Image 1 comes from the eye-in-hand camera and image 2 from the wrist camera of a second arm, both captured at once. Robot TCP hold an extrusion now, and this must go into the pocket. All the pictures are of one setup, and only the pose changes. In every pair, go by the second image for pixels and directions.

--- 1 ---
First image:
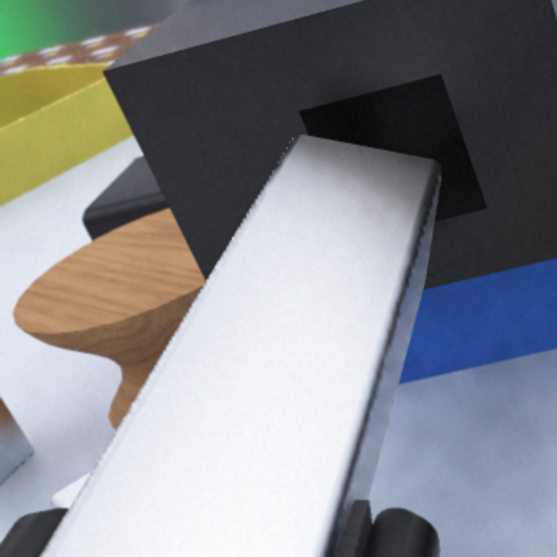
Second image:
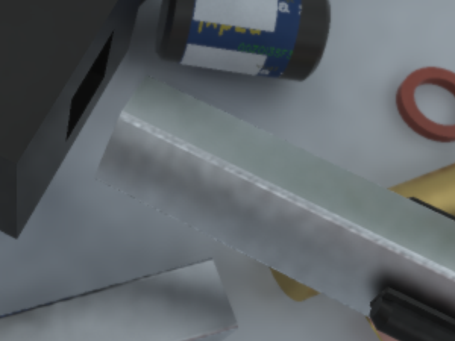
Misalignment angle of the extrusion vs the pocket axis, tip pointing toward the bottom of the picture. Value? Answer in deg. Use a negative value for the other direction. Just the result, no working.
0
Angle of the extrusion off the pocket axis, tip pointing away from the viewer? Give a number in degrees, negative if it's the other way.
-1
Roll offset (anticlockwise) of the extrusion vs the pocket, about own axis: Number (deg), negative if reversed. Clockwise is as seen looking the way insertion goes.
-27
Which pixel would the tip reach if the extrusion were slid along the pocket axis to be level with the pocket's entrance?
x=80, y=106

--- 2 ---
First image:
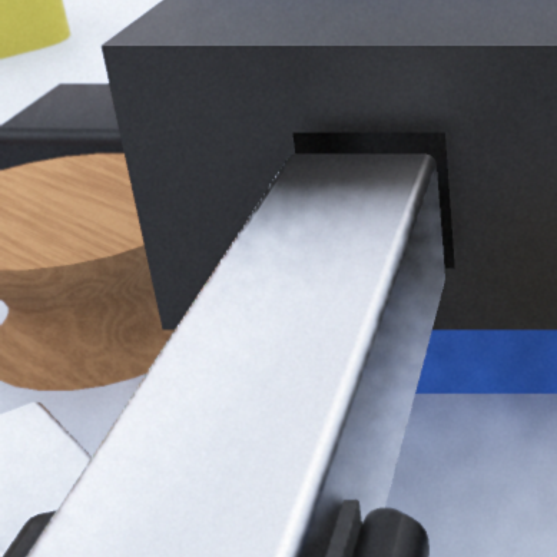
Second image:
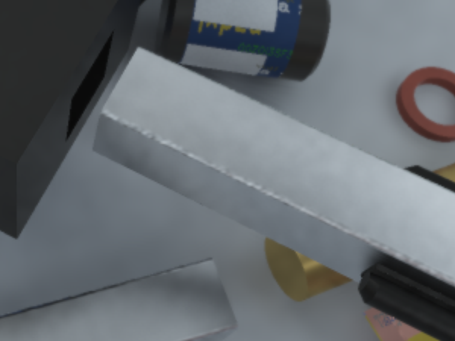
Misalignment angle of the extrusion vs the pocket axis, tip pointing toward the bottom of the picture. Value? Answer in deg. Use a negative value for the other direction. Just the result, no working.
0
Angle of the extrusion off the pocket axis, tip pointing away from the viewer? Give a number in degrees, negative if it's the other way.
0
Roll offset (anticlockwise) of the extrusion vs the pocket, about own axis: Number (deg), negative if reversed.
0
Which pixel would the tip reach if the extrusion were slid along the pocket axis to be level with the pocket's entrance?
x=89, y=87

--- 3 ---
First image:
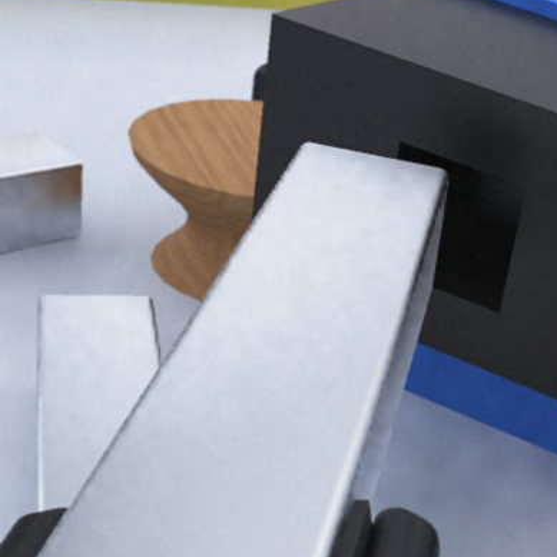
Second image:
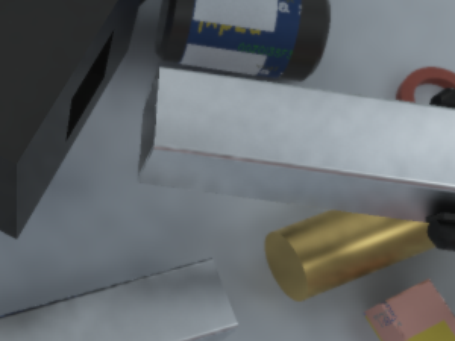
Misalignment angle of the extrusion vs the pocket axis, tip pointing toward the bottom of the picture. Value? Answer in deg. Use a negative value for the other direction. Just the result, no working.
18
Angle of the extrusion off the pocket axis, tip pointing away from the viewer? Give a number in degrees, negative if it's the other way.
-13
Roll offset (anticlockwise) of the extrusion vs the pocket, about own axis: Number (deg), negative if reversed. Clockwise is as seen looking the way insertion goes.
1
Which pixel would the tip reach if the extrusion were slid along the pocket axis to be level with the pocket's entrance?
x=81, y=93

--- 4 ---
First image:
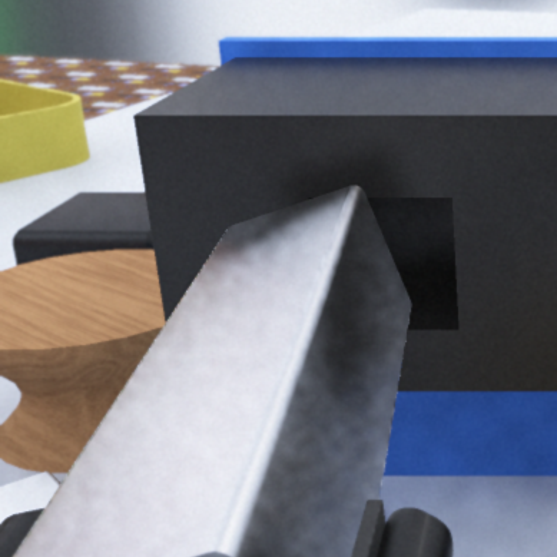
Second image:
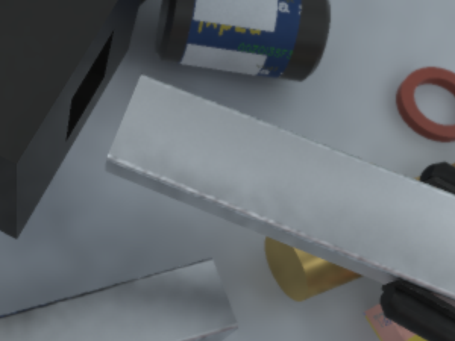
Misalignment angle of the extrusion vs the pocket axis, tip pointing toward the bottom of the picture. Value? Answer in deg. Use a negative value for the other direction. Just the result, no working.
4
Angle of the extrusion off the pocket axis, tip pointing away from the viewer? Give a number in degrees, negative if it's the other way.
-3
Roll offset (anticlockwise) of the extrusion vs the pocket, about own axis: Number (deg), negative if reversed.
18
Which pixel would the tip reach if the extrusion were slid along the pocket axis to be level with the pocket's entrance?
x=76, y=102

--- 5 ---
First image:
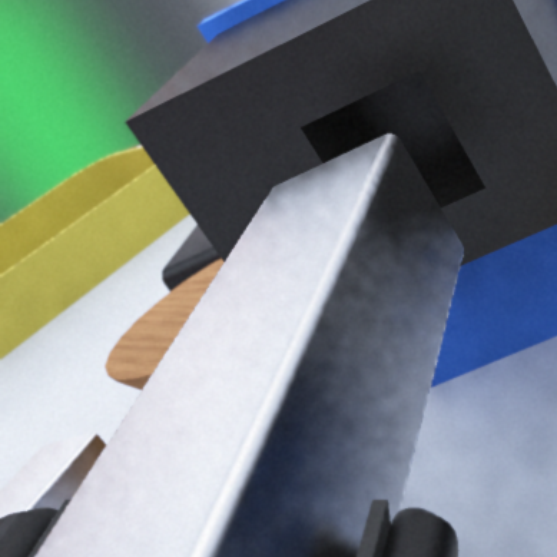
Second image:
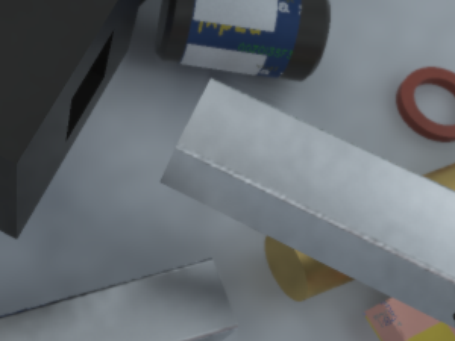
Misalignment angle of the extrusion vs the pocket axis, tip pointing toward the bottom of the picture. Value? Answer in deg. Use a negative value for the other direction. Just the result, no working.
0
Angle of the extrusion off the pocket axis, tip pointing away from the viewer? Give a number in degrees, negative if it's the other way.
0
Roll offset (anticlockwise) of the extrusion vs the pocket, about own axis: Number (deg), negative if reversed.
0
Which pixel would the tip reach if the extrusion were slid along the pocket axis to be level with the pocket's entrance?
x=90, y=86
